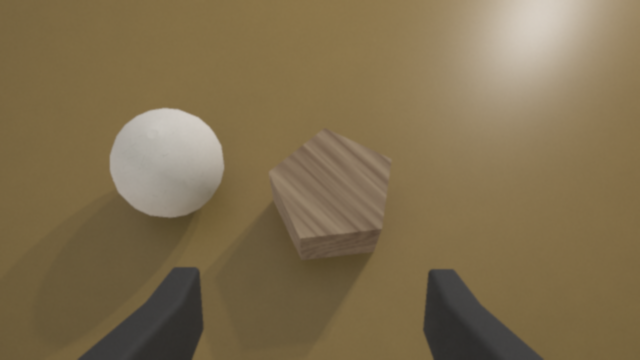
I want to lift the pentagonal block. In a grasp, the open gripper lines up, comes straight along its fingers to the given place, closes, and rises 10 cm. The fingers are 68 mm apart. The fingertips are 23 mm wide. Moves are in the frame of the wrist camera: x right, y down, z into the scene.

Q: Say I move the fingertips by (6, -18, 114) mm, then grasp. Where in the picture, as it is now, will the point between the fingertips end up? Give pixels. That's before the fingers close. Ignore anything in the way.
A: (327, 214)

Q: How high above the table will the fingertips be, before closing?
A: 25 mm

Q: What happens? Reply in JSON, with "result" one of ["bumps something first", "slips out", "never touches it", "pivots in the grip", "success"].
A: {"result": "success"}

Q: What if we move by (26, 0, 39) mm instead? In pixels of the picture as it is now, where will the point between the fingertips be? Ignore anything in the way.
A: (383, 275)

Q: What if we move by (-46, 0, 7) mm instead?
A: (168, 296)

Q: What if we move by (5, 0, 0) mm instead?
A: (329, 301)

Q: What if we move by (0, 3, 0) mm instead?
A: (313, 310)
